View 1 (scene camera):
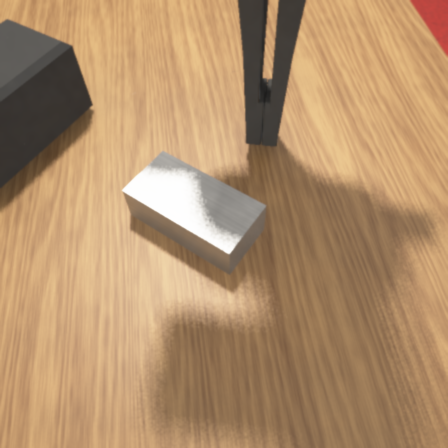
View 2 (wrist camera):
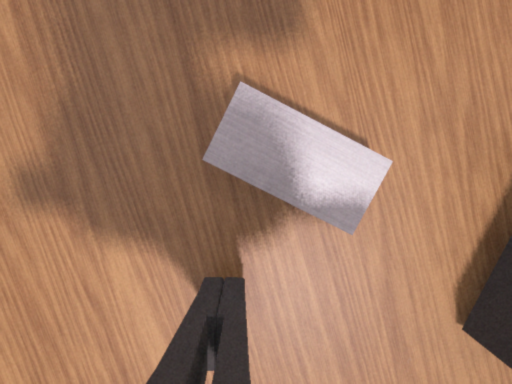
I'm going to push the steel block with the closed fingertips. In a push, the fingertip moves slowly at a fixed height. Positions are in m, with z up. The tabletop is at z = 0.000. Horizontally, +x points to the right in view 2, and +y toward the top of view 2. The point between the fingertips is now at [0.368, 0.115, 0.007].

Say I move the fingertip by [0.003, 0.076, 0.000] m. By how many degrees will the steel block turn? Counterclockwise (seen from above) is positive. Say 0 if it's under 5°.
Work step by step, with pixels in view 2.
The push goes from [224, 299] to [229, 100].
In view 2, it goes mostly up.
The center of mass is at [294, 160].
The push's line passes left of the center of mass.
Pushing up, left of the center of mass, turns it clockwise.
Answer: -43
